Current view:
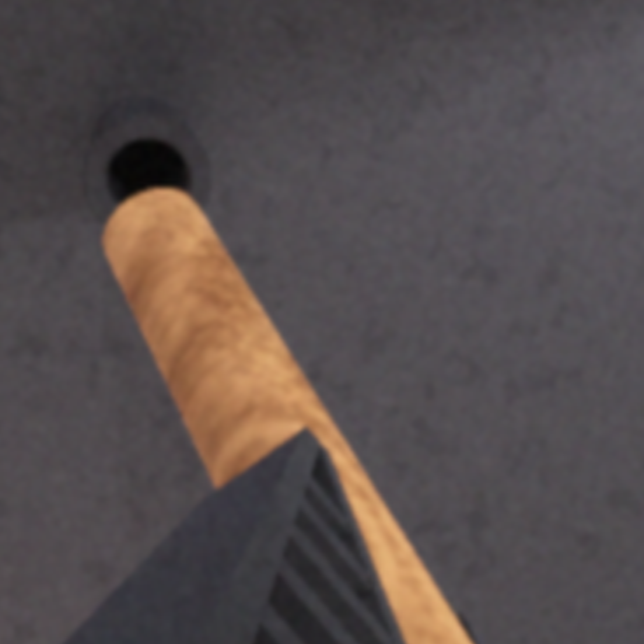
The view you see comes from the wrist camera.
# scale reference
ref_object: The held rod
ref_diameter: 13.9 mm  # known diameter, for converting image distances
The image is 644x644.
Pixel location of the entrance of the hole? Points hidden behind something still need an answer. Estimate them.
(147,179)

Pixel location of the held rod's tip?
(150,226)

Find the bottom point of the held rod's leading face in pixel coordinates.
(145,259)

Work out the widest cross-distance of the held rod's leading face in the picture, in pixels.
81 px

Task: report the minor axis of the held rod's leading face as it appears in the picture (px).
62 px

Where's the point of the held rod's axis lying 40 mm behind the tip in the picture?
(264,436)

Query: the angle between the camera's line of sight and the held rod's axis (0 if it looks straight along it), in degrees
39.2 deg

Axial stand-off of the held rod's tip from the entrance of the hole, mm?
Can't tell exactly when looking along the axis: about 31 to 50 mm. A side view would settle it.

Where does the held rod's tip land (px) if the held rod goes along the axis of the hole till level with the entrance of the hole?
(142,182)

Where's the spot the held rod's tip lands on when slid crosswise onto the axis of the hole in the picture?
(156,222)

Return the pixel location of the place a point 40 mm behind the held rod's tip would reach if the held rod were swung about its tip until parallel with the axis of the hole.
(163,304)

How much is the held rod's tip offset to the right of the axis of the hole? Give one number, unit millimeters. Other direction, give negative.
-1

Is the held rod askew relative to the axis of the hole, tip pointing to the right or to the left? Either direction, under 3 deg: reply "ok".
Left

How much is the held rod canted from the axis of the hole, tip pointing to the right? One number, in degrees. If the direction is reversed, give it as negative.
-15.7

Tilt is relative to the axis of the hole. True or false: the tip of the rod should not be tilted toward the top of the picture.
True

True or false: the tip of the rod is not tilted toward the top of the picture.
False

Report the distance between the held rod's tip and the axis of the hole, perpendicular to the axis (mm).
1 mm
